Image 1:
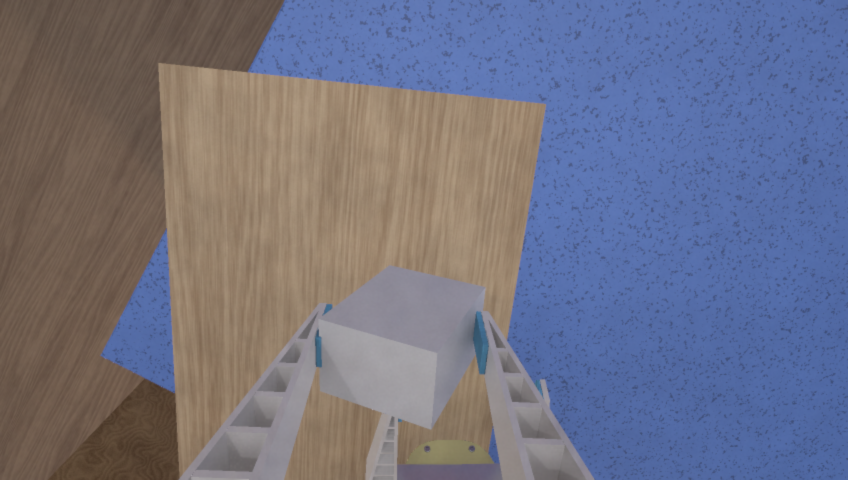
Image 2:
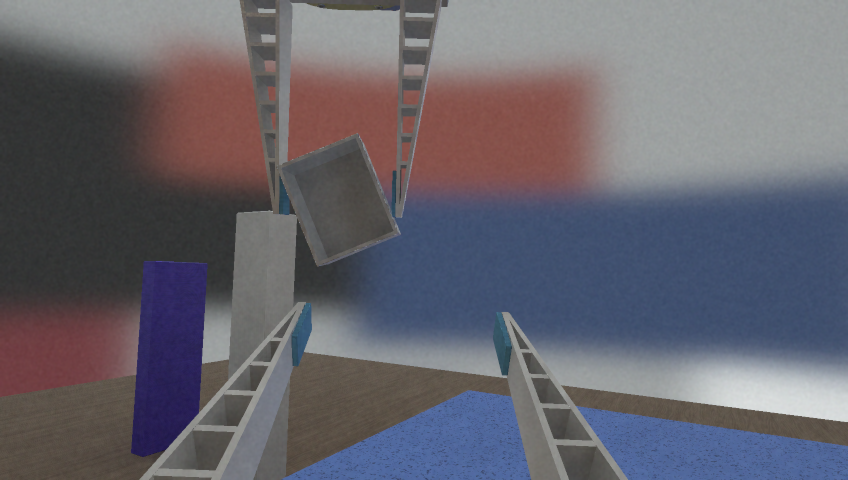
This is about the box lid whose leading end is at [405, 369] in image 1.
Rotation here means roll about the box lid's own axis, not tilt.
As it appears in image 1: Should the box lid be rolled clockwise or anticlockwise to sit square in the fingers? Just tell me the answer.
Anticlockwise
